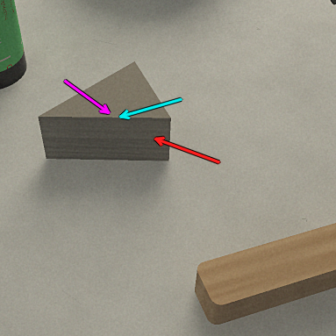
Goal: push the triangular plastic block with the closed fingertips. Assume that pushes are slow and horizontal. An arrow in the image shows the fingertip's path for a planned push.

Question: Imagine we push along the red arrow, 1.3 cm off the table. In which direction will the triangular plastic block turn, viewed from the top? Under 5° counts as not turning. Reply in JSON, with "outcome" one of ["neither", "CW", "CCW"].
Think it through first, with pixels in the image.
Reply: The push goes from (218, 162) to (155, 138).
In the image, it goes mostly left.
The center of mass is at (116, 119). Projected to the push's height, it's at (116, 124).
The push's line passes through the center of mass.
Pushing left, through the center of mass, slides it with almost no turn.
Answer: {"outcome": "neither"}
